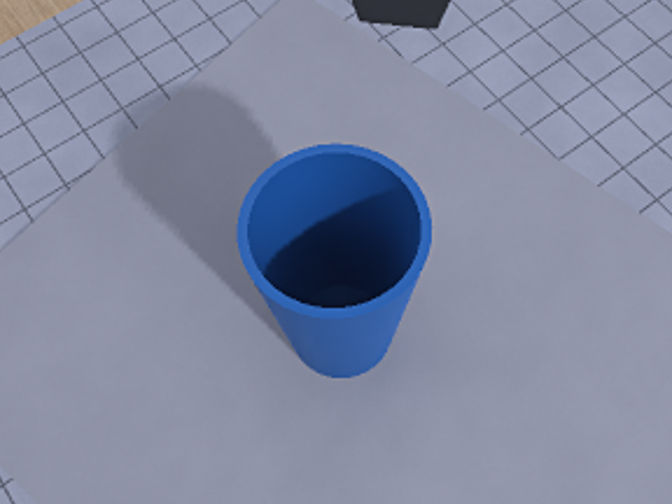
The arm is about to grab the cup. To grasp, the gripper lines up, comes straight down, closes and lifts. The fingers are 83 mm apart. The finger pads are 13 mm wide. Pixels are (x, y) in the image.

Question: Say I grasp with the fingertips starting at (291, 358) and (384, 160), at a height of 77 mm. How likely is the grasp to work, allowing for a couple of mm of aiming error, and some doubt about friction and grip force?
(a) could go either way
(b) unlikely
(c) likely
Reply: c
